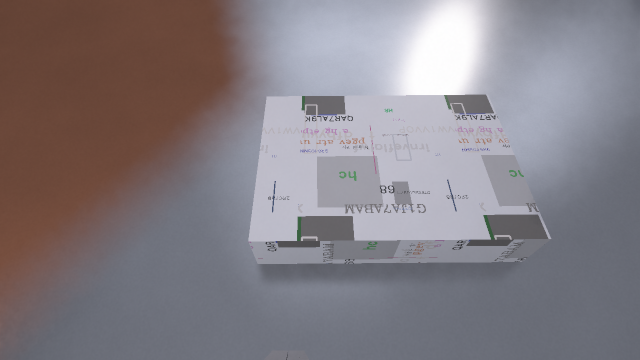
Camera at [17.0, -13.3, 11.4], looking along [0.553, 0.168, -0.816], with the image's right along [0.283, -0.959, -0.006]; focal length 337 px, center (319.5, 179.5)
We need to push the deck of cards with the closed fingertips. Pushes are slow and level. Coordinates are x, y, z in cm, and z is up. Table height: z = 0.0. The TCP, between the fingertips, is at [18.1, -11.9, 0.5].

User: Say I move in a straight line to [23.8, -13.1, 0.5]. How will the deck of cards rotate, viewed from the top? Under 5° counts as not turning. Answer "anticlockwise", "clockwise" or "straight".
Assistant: straight

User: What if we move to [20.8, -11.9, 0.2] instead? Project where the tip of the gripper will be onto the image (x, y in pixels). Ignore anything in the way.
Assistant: [314, 276]
